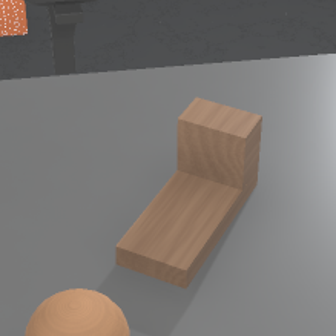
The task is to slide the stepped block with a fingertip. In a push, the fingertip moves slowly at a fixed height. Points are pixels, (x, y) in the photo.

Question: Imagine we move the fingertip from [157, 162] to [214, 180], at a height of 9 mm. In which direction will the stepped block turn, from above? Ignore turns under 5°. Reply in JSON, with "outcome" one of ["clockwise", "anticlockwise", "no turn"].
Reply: {"outcome": "clockwise"}
